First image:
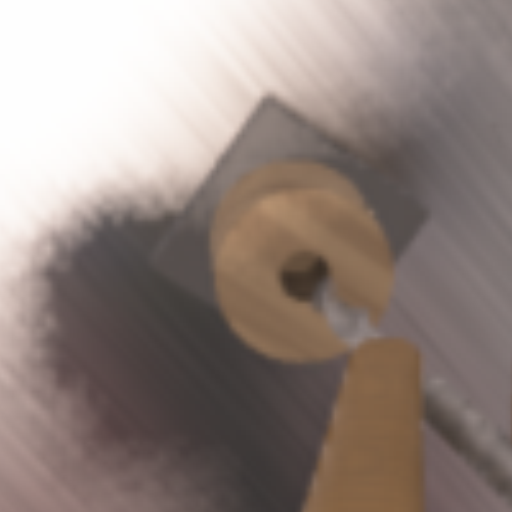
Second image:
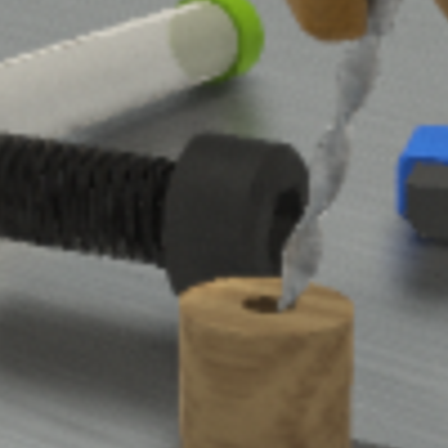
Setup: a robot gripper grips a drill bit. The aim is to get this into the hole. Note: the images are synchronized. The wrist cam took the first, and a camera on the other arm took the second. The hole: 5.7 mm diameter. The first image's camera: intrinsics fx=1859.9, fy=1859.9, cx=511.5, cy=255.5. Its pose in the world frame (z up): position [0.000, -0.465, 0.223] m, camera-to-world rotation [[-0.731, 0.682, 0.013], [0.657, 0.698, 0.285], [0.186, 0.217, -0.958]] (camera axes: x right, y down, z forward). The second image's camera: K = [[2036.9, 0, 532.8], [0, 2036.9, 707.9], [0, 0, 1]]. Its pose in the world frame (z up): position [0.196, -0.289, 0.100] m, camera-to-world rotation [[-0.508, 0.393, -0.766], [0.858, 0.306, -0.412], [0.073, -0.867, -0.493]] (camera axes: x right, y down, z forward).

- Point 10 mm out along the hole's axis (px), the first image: (313, 298)
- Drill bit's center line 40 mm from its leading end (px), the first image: (469, 433)
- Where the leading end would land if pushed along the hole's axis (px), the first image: (322, 292)

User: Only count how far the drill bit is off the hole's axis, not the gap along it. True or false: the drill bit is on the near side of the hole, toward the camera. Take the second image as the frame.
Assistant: True
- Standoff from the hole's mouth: 0.4 mm
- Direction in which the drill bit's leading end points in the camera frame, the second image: [-0.33, 0.81, 0.49]

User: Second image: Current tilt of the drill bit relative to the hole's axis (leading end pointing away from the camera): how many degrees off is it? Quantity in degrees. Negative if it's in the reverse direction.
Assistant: +3.1

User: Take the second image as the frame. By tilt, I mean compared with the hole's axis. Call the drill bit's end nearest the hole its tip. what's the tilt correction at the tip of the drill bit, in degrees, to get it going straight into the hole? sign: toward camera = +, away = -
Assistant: +3.1°
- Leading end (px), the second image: (286, 306)
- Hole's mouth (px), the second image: (267, 304)
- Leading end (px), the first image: (322, 293)
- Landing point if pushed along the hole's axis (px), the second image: (286, 310)
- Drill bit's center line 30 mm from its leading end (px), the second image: (366, 42)
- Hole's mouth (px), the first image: (305, 276)
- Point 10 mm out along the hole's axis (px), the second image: (268, 215)
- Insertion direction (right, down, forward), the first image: [-0.19, -0.22, 0.96]

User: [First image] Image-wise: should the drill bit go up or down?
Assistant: Up
